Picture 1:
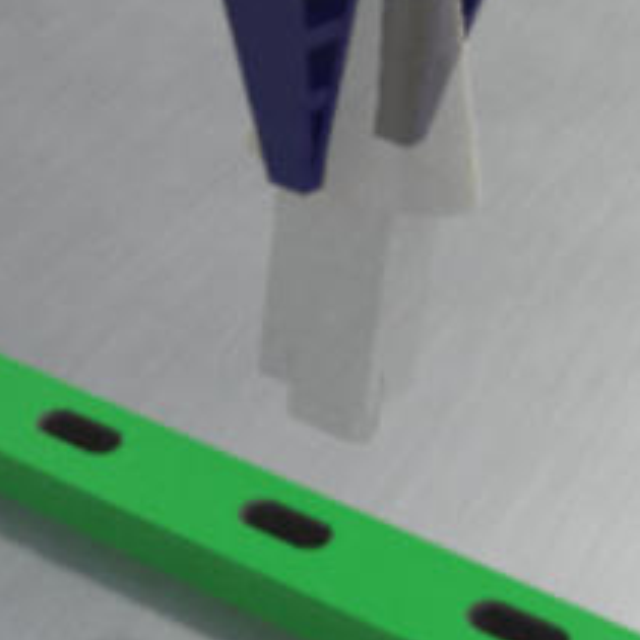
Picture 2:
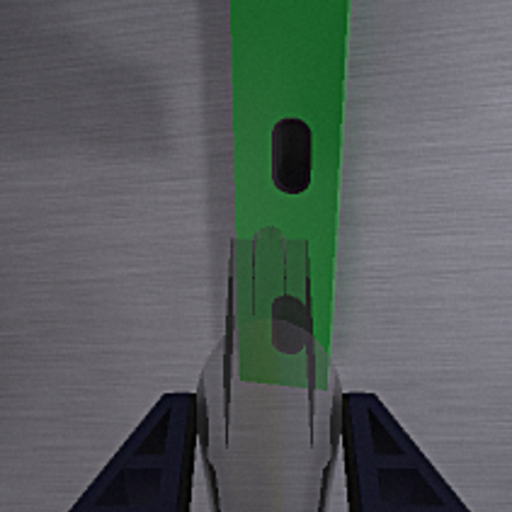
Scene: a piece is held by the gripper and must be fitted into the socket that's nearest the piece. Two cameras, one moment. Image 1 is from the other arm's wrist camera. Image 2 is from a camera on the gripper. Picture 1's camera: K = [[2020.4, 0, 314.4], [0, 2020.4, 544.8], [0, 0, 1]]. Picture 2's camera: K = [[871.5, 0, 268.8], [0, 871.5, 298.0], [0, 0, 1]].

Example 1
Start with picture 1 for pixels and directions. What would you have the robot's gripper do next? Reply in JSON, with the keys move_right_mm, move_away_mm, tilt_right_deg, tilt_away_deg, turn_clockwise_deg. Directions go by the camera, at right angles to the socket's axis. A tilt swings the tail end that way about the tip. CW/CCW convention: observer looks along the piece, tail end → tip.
{"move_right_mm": -6.5, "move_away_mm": 5.3, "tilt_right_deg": -6, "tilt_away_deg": -7, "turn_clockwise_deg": 0}
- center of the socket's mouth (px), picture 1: (285, 523)
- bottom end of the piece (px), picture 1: (330, 423)
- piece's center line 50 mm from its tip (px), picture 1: (373, 77)
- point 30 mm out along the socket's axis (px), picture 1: (282, 355)
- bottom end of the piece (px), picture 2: (269, 259)
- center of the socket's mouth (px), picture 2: (291, 156)
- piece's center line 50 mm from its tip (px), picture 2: (269, 486)
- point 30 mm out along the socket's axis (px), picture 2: (264, 242)
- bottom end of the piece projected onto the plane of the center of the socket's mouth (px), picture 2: (288, 195)
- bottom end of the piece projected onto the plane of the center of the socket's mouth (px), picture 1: (329, 546)
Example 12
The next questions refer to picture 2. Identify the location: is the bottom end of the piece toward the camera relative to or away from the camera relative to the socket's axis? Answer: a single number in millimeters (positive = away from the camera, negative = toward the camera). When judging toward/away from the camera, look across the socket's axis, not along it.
8.2
